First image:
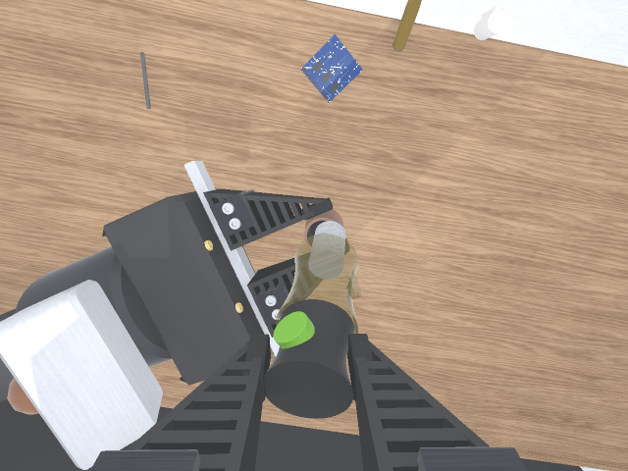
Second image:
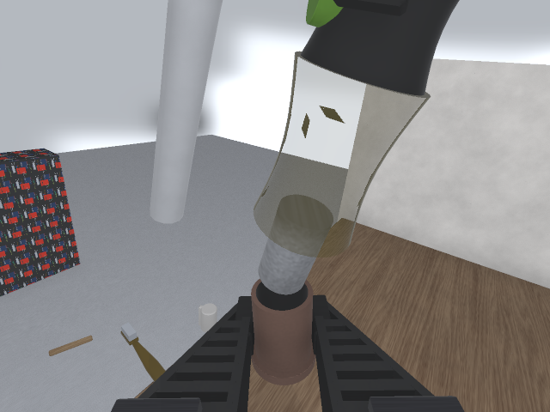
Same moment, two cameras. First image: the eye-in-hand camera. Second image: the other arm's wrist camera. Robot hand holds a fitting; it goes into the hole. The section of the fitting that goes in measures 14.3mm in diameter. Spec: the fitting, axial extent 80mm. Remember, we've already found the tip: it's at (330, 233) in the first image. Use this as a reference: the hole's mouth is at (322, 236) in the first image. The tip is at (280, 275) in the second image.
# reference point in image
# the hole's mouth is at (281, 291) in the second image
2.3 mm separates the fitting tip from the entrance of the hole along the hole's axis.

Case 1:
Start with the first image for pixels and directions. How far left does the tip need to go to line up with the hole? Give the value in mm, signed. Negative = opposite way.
4
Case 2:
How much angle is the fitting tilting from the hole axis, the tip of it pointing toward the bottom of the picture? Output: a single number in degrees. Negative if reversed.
-19
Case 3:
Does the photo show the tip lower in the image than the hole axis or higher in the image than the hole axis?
Higher
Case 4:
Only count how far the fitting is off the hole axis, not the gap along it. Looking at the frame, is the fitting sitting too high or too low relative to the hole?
Too high
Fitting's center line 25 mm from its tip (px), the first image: (325, 265)
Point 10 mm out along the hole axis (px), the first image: (321, 240)
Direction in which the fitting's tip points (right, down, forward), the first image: [0.12, -0.51, 0.85]
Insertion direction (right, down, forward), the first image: [0.07, -0.20, 0.98]
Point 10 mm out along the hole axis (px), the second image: (281, 262)
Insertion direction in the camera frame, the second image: [0.03, 0.91, 0.40]
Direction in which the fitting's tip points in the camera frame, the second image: [-0.25, 0.80, 0.55]
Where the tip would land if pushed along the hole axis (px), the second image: (281, 281)
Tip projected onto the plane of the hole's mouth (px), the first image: (330, 232)
